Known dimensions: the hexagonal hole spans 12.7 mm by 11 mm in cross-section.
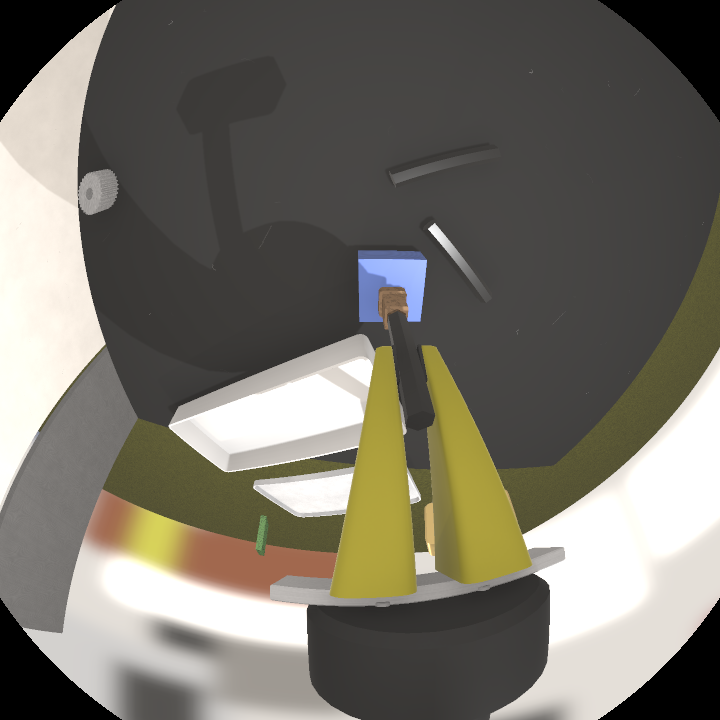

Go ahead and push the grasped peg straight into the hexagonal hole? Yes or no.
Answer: Yes. It's lined up and straight, so slide it straight in.
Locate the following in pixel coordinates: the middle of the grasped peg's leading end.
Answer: [396, 319]
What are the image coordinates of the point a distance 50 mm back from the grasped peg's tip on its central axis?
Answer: [410, 377]
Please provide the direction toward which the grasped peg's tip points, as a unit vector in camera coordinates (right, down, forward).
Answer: [-0.01, -0.62, 0.78]
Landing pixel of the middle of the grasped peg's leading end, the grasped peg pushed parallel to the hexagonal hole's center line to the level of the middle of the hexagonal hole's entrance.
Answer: [396, 318]
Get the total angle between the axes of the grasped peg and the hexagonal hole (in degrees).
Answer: 0.2°
